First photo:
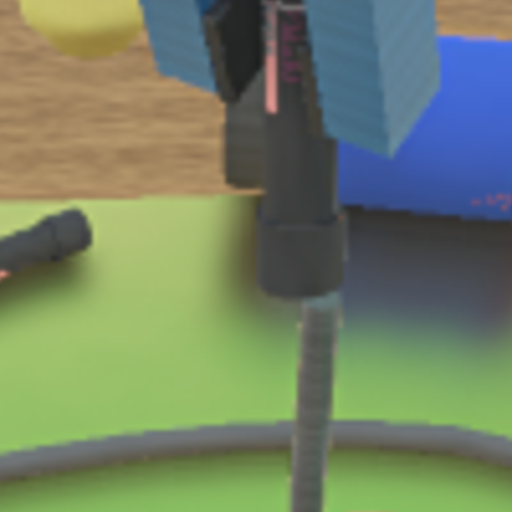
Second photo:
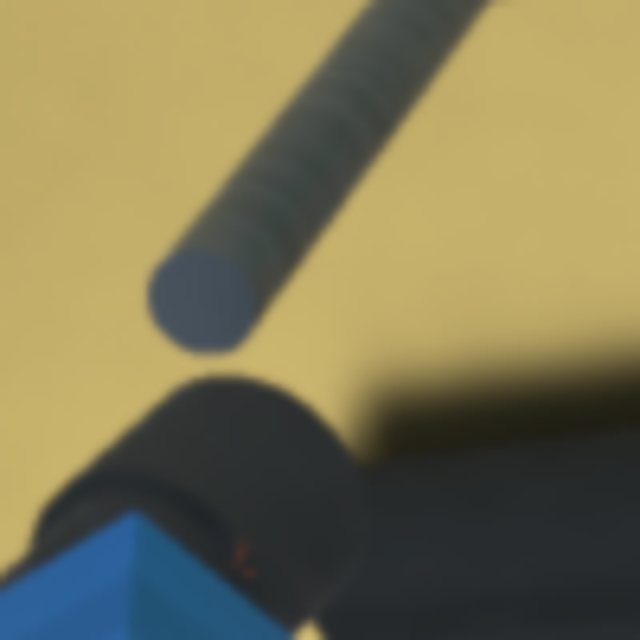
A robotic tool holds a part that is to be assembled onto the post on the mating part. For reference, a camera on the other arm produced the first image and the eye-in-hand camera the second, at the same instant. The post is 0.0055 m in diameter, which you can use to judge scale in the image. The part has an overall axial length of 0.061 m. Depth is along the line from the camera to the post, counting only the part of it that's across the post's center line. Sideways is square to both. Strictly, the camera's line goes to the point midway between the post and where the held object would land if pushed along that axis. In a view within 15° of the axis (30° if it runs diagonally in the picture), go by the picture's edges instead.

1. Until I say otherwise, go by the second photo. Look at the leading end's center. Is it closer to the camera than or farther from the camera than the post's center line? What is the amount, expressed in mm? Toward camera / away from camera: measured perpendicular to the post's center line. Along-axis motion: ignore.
2.1 mm farther

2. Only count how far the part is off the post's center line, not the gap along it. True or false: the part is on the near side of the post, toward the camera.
False

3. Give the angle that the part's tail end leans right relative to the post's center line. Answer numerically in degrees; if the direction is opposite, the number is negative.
-8

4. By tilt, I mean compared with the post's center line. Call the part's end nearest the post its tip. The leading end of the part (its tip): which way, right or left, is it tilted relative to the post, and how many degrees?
Right, 8°

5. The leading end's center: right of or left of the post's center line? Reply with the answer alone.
right

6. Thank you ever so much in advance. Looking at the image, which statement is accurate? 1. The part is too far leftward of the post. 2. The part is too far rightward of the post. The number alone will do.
2
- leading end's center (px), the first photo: (300, 281)
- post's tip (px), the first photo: (321, 298)
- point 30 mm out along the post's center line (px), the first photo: (336, 107)
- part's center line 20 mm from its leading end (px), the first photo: (300, 142)
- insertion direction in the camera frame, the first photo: [0.05, 0.73, 0.68]
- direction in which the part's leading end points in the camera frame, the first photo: [0.09, 0.82, 0.56]
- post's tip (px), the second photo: (201, 303)
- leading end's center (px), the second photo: (255, 490)
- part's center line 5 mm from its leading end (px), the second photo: (204, 539)
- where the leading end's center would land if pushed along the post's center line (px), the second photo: (300, 421)
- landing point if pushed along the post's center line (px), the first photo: (297, 324)
